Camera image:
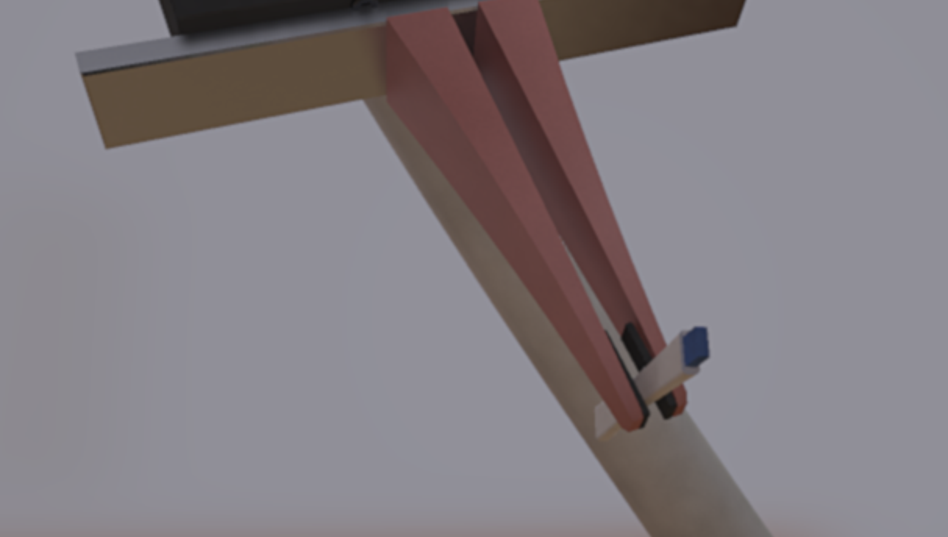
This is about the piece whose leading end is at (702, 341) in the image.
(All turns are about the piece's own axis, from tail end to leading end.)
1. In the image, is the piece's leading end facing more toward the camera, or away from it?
toward

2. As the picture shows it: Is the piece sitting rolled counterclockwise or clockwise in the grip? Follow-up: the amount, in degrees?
clockwise, 18.4°

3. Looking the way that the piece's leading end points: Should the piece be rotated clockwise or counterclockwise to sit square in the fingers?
clockwise
